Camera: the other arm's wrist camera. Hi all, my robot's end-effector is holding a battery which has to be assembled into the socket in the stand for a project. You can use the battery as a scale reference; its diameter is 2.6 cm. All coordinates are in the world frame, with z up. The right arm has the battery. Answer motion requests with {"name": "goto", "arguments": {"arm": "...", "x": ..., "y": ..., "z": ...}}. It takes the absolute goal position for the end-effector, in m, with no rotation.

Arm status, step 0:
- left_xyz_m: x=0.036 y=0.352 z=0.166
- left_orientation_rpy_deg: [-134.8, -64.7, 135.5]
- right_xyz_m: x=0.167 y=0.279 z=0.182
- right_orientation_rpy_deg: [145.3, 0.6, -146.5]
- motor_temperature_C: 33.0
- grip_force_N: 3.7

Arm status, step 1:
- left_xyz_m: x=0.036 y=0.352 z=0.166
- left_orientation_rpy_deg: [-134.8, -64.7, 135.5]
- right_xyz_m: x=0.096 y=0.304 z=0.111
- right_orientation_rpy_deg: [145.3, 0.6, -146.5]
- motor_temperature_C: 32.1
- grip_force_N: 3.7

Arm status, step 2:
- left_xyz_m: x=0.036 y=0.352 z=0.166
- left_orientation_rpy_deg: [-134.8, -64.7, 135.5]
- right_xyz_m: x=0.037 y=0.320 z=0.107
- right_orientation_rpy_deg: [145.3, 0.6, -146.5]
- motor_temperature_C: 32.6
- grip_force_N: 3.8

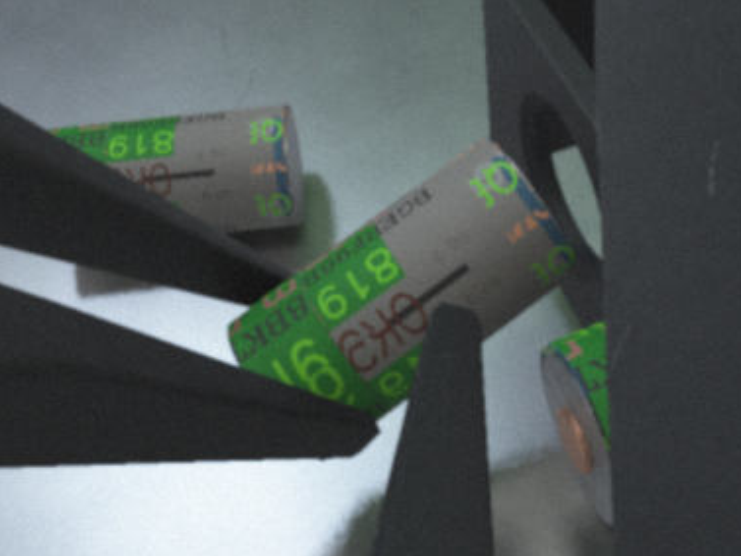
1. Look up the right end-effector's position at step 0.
x=0.167 y=0.279 z=0.182
